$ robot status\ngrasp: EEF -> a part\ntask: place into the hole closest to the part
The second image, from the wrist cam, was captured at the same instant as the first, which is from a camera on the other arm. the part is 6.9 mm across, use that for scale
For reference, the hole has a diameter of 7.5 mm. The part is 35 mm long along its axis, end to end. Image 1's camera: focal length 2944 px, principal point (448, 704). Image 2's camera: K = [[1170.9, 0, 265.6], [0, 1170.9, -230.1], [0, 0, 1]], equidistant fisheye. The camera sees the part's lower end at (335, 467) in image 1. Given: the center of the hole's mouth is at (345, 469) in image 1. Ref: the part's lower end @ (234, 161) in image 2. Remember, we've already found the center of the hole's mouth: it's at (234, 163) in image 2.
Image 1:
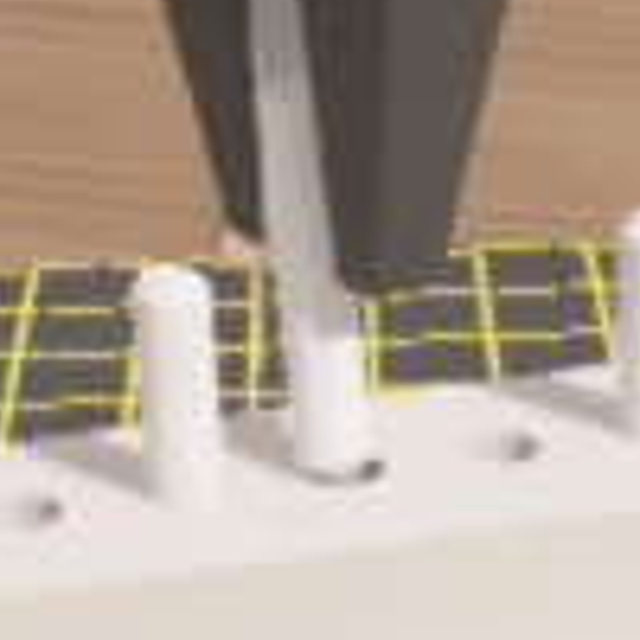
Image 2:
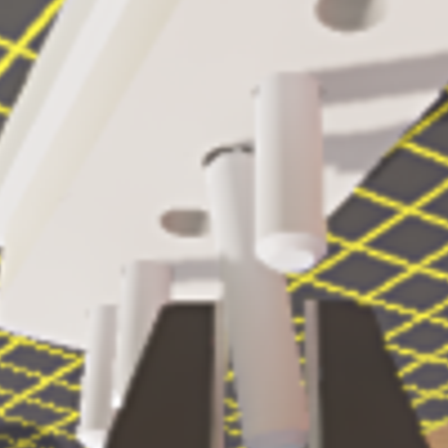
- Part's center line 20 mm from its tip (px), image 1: (312, 253)
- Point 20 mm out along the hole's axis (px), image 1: (335, 263)
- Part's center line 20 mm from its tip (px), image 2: (258, 316)
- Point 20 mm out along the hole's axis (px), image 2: (231, 316)
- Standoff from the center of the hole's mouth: 0.5 mm
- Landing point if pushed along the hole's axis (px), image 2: (234, 158)
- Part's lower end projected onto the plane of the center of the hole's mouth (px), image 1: (335, 472)
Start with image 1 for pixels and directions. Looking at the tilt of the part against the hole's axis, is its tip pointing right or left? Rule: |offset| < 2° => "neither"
Right
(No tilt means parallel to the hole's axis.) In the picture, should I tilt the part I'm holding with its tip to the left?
Yes
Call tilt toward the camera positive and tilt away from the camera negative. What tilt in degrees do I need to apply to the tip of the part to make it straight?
-8°
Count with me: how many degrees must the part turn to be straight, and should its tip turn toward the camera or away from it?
8 degrees, away from the camera.
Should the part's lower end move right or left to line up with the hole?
Right
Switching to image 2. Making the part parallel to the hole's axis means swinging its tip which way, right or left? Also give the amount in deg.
8° right
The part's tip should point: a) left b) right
b
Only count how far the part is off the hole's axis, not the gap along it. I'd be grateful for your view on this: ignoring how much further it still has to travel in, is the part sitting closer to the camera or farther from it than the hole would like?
closer
